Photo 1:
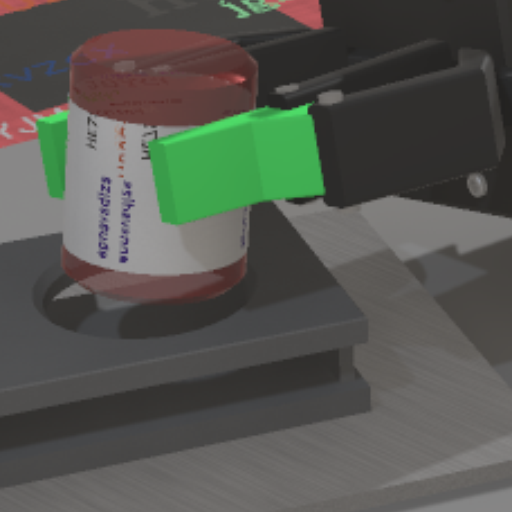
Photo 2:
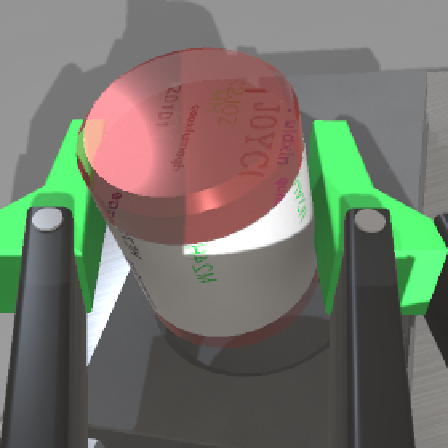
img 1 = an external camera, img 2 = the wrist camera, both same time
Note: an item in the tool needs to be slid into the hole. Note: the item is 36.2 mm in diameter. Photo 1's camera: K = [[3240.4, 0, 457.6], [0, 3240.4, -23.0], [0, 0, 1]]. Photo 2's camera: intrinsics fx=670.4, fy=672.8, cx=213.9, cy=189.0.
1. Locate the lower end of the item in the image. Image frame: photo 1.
(153, 275)

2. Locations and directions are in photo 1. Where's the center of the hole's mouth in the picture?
(145, 286)

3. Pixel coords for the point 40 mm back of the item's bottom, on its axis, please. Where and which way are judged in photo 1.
(163, 81)

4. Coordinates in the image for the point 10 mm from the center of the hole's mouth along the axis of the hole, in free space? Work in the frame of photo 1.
(142, 241)

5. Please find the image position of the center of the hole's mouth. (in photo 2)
(255, 282)

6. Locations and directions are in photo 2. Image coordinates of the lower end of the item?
(233, 271)

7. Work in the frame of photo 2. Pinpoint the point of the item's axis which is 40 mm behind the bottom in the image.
(190, 140)

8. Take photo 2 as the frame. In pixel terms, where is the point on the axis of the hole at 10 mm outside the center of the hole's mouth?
(246, 250)

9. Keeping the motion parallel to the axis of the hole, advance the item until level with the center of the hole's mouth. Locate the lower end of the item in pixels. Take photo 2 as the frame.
(237, 284)

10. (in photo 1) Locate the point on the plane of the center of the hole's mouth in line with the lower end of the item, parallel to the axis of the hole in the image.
(154, 294)

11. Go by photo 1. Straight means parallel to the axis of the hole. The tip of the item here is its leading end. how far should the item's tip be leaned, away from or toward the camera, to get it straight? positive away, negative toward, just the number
+5.6°

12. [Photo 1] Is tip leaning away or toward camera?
toward

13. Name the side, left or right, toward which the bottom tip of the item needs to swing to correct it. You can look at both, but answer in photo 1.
right

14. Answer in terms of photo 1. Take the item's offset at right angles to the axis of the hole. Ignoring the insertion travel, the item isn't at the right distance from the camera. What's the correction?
Move it farther from the camera.

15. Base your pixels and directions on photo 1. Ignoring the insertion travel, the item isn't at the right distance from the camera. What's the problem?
It's too close to the camera.
